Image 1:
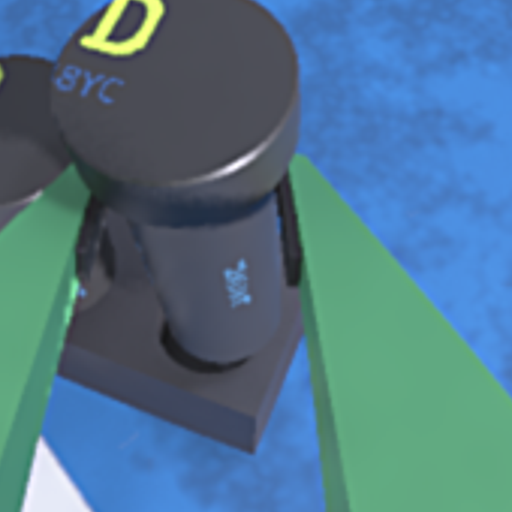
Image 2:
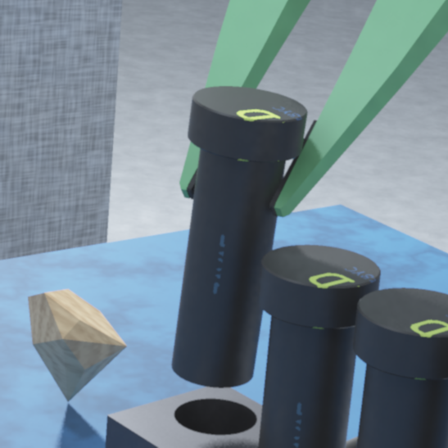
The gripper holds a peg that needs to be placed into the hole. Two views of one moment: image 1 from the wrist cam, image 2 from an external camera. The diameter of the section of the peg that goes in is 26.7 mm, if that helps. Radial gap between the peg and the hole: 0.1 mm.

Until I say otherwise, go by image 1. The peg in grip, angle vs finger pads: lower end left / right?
Right
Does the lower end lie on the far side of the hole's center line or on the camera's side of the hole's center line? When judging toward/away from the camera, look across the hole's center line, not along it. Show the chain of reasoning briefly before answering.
Image 1: lower end at [223, 307], hole at [210, 322]
Image 2: lower end at [212, 369], hole at [215, 416]
Let g be the gap along the axis, d the offset away from image 1's camera, and s the offset to the right in image 1
s ≈ 3.3 mm
In image 1 it looks 3.1 mm out along the axis: 0.35 g + 0.94 d - 0.02 s = 3.1
In image 2 it looks 15.0 mm out along the axis: 0.9 g - 0.4 d + 0.16 s = 15.0
Solving: g = 15.1 mm, d = -2.2 mm
Answer: Camera's side
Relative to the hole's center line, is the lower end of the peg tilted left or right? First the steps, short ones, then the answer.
Lower end at [223, 307]
50 mm back along its center line: [201, 207]
If it were straight, that would be at [216, 206]
The difference has a component of 15.2 px left
At about 5.6 px/mm, that's 15.2 / 5.6 = 2.7 mm
Its upper end leans asin(2.7 / 50) = 3° that way, so its lower end points right
Answer: Right
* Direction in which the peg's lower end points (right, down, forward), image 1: [0.10, 0.49, 0.87]
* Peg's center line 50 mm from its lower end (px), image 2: [233, 225]
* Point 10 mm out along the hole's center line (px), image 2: [218, 388]
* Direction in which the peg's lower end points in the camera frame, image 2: [-0.16, 0.93, 0.32]
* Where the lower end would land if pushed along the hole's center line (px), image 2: [209, 411]
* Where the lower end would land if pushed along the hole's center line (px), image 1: [225, 329]
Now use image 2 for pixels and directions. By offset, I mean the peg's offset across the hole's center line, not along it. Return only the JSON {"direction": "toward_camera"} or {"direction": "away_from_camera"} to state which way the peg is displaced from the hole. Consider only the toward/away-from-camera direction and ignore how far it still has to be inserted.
{"direction": "away_from_camera"}
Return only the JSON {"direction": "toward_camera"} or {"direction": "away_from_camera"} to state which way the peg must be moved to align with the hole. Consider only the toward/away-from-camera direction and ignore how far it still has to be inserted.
{"direction": "toward_camera"}
